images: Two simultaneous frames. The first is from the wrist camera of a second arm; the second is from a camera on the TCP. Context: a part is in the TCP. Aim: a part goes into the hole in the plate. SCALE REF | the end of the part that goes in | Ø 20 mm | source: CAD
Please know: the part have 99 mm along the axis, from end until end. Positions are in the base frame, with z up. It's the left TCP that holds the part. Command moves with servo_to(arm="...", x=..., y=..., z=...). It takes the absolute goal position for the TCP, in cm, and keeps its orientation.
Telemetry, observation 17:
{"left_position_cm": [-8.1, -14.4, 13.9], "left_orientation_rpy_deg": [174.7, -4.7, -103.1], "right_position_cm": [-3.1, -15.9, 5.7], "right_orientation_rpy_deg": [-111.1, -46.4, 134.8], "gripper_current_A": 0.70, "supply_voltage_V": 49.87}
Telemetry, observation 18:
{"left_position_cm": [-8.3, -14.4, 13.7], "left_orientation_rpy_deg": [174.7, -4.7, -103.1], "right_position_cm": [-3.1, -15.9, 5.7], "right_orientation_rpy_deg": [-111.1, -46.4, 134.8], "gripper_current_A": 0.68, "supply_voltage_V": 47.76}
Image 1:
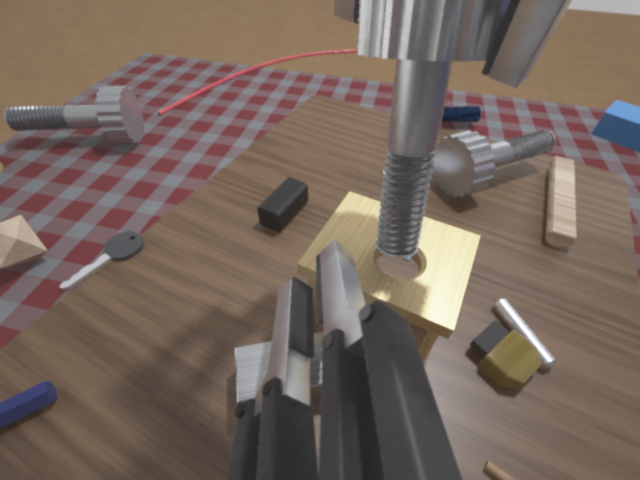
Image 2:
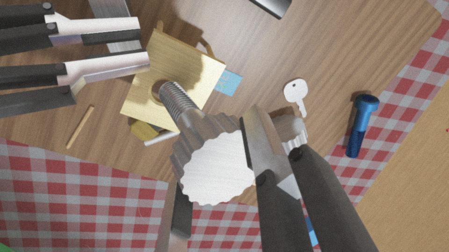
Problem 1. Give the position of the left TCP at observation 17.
[-8.1, -14.4, 13.9]
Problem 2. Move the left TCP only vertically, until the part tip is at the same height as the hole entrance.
servo_to(arm="left", x=-8.3, y=-14.4, z=13.4)
